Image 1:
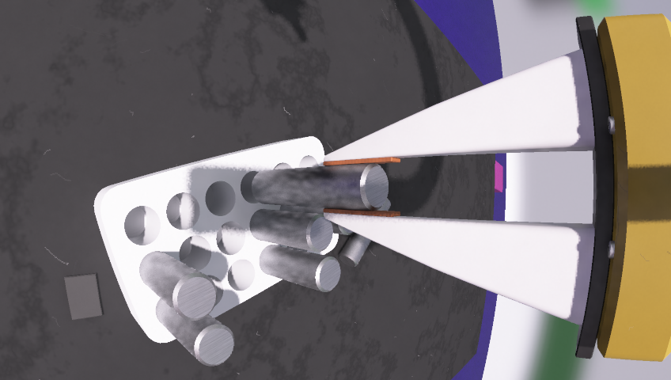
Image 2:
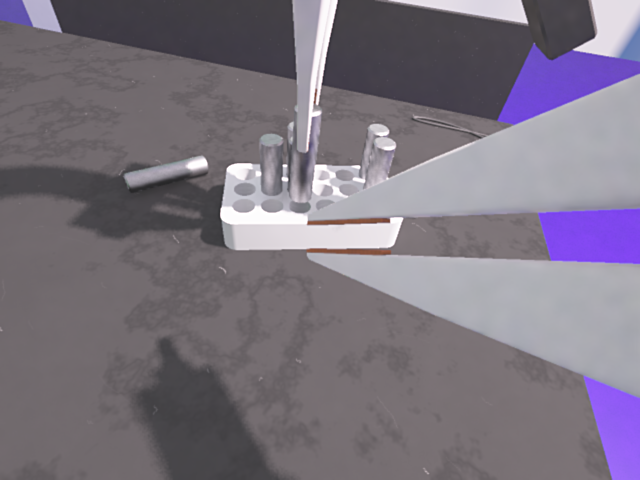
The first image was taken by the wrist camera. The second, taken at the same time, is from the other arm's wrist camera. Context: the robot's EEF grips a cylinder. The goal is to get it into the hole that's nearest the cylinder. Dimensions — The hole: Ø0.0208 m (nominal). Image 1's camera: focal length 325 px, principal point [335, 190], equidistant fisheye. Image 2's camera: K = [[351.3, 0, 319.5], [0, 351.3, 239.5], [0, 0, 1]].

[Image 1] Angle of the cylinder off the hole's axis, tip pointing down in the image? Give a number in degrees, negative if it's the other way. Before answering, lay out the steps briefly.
Tip at [264, 187]
50 mm back along its center line: [322, 187]
If it were straight, that would be at [324, 187]
The difference has a component of 0.3 px up in the image
At about 2.02 px/mm, that's 0.3 / 2.02 = 0.1 mm
Its back end leans asin(0.1 / 50) = 0° that way
Answer: 0
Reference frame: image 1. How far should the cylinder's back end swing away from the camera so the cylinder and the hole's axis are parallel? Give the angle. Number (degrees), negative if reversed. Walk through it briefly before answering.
Tip at [264, 187]
50 mm back along its center line: [322, 187]
If it were straight, that would be at [324, 187]
The difference has a component of 1.5 px toward the camera
At about 1.39 px/mm, that's 1.5 / 1.39 = 1.1 mm
Its back end leans asin(1.1 / 50) = 1° that way, so its tip points away from the camera
Answer: 1
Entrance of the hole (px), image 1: [254, 187]
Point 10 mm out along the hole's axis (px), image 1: [263, 187]
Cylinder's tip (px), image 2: [300, 196]
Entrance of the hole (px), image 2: [299, 206]
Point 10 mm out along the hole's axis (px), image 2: [300, 197]
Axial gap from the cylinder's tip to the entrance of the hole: 11.1 mm
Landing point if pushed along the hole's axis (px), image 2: [299, 206]
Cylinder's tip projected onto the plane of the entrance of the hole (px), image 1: [254, 187]
